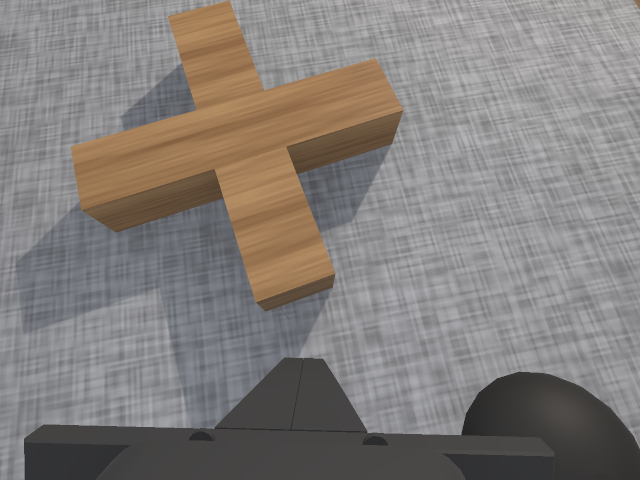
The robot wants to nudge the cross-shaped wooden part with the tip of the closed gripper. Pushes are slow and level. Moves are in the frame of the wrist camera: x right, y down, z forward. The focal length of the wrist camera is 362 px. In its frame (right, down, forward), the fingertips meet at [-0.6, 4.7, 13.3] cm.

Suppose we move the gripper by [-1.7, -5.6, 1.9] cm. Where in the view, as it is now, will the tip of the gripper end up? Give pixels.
[265, 218]

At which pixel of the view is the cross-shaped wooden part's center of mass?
[246, 145]

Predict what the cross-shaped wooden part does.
It slides along with almost no turn.

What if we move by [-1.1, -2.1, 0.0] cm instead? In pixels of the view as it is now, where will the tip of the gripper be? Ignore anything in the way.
[274, 311]
